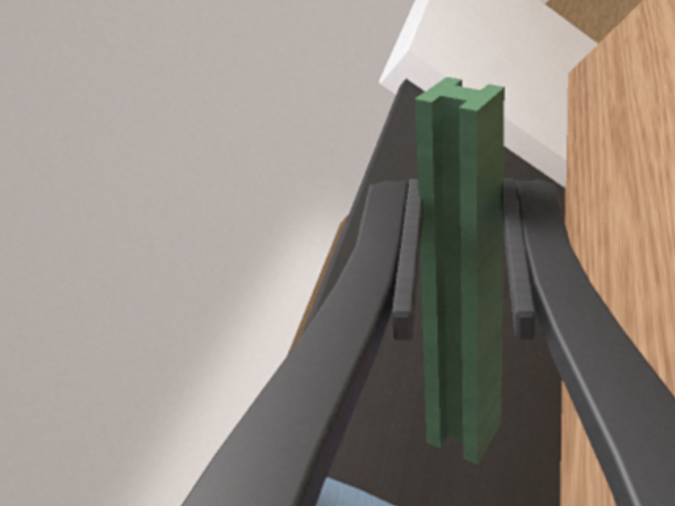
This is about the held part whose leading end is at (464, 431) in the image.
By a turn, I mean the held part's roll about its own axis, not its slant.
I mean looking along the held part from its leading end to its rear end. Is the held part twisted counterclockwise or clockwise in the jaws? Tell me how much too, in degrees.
27° counterclockwise
